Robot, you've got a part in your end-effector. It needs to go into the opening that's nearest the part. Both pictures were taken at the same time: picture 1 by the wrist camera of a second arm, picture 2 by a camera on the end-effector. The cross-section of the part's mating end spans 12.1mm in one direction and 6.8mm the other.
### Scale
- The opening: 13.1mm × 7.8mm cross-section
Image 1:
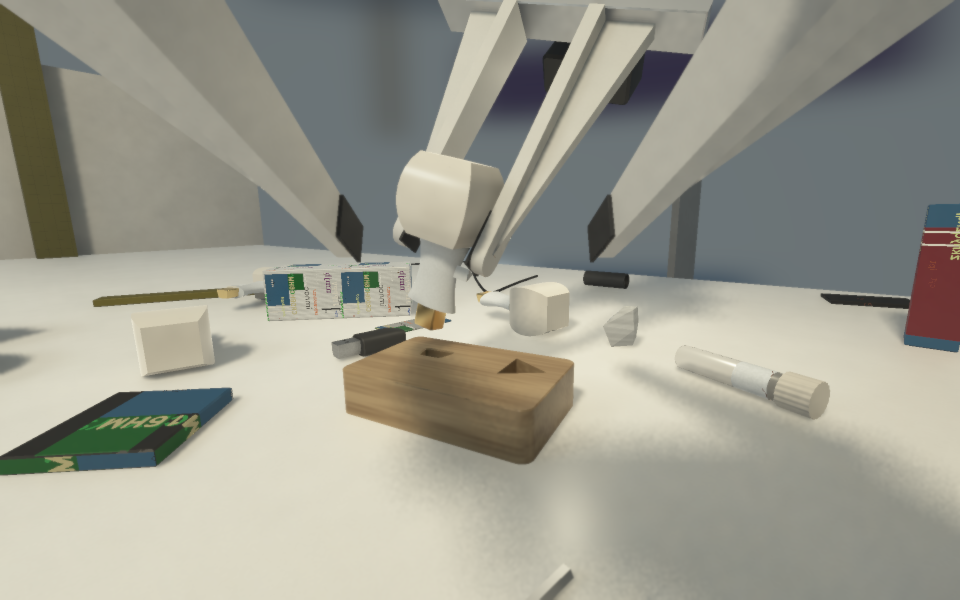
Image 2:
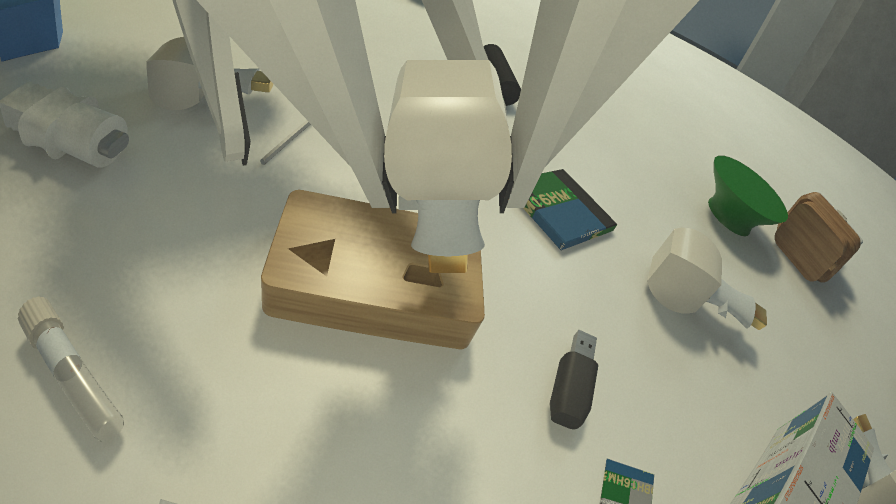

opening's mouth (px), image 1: x=434, y=352
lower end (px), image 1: x=426, y=324
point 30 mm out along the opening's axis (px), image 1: x=432, y=277
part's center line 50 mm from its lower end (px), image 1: x=452, y=201
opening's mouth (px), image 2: x=423, y=274
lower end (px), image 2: x=448, y=265
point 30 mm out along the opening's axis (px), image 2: x=447, y=209
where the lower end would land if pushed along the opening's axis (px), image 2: x=439, y=284
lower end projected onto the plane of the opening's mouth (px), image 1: x=427, y=348
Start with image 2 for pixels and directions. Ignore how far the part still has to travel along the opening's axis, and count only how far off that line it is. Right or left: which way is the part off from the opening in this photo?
It's off to the right.
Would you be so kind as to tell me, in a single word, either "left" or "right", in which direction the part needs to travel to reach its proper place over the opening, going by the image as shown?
left
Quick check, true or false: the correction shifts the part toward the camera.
False
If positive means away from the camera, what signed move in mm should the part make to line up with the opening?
+2 mm
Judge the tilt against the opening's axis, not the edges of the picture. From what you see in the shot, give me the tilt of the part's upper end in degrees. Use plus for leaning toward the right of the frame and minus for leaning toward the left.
-15°
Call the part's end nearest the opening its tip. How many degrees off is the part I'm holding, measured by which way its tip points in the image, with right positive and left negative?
15°
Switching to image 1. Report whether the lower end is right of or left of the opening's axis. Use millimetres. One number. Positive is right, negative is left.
-3
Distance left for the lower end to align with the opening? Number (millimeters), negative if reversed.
-3
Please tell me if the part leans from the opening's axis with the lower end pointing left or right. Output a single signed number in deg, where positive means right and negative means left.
-13
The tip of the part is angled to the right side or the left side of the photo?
It is angled to the left side.
